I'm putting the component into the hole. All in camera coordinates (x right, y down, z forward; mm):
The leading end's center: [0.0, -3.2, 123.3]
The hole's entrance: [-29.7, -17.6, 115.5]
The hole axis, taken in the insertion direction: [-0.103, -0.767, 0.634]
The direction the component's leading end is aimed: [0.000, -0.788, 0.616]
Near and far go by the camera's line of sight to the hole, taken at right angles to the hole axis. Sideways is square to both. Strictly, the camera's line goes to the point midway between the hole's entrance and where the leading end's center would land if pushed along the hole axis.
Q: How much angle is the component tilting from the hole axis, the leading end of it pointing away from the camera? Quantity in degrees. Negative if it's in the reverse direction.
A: -2
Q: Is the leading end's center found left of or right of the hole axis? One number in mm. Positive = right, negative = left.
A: 30
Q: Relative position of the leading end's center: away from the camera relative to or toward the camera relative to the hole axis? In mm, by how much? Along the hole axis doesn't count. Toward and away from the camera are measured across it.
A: 13 mm away
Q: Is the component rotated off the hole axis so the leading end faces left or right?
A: right
